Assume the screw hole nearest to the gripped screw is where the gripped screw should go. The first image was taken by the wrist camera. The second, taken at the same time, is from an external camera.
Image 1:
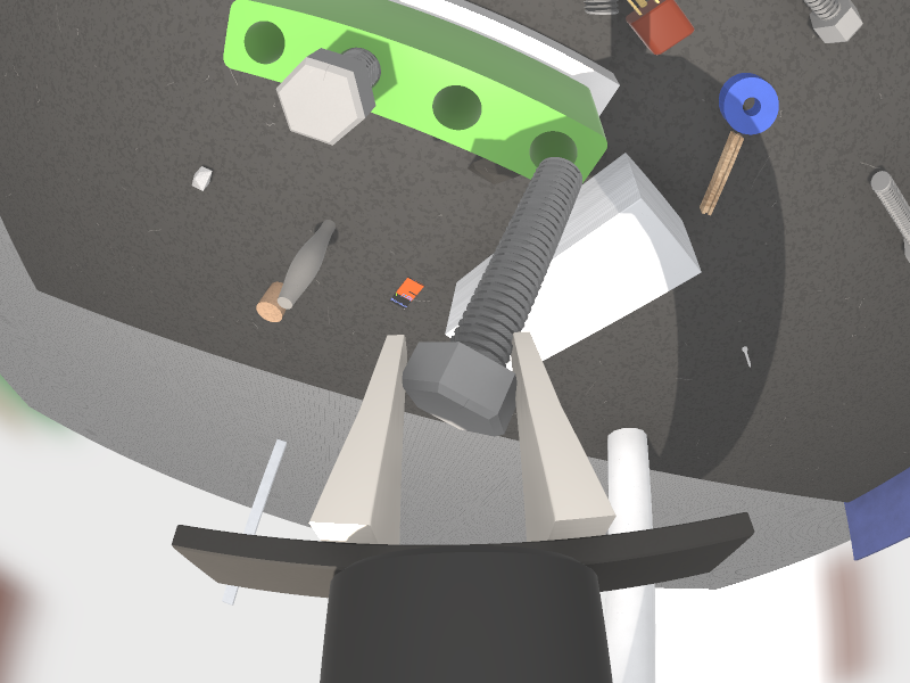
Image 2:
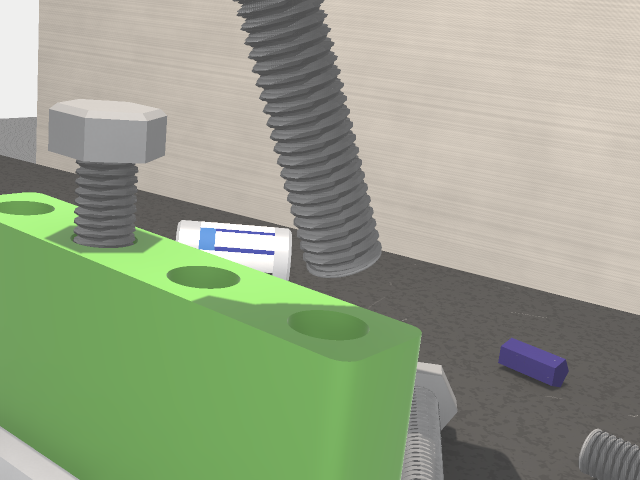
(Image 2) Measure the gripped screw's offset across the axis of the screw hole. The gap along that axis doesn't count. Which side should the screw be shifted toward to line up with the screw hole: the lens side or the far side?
the far side
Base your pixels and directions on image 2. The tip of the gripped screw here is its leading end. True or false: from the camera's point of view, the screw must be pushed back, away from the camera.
True
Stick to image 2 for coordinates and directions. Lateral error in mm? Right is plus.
2.3 mm
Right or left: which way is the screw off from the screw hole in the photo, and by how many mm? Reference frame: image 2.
Right, 2.3 mm
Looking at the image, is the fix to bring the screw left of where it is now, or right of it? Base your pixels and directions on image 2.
The fix is to bring it left.
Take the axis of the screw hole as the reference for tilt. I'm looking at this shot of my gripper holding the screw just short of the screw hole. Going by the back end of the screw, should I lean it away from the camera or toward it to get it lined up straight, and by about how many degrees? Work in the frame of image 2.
Away from the camera, 10°
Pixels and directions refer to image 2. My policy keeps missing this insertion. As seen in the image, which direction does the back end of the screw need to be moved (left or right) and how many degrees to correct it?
Right, 19 degrees
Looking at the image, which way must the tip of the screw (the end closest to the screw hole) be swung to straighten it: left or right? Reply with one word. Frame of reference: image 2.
left
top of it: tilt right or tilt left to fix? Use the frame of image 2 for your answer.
right
